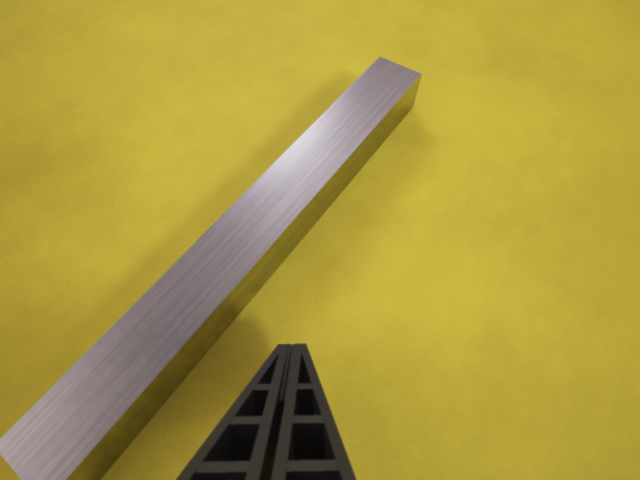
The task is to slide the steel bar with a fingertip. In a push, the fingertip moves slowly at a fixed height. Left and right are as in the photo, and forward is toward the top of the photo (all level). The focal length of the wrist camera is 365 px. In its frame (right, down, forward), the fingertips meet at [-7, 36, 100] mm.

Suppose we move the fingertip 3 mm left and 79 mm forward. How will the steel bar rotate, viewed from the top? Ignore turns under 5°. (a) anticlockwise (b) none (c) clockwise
a
